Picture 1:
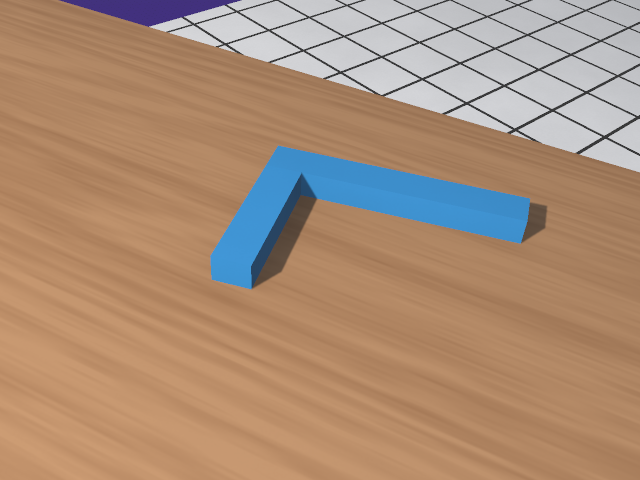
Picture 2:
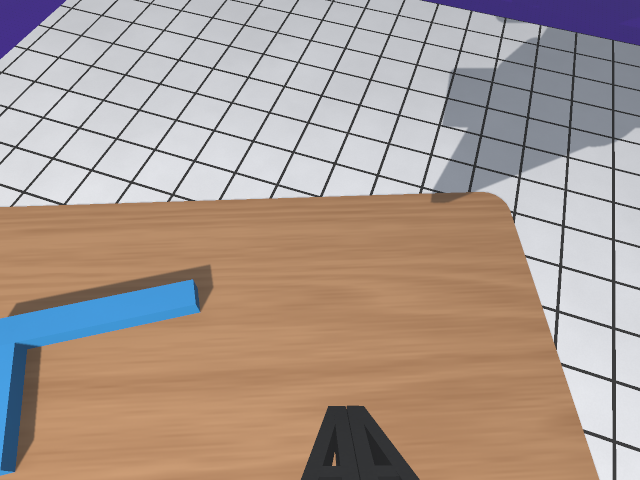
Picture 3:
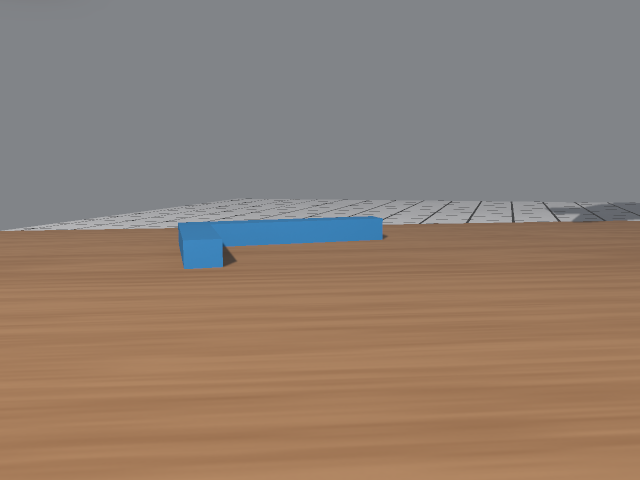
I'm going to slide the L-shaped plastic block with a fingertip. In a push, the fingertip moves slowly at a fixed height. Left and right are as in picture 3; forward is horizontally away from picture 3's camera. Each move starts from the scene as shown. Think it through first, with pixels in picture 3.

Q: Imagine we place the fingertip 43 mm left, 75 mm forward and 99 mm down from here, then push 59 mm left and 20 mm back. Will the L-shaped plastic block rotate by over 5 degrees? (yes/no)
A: Center of mass: (255, 235)
Path: (433, 229) to (321, 234)
The line of the push goes through the center of mass.
That leaves almost no lever to turn it.
Answer: no

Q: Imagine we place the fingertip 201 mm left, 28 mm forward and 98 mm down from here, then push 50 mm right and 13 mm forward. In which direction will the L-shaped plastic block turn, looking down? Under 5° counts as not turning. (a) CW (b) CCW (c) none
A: Center of mass: (255, 235)
Path: (99, 241) to (216, 236)
Looking along the push, its line passes 1 mm left of the center of mass.
That leaves almost no lever to turn it.
Answer: c
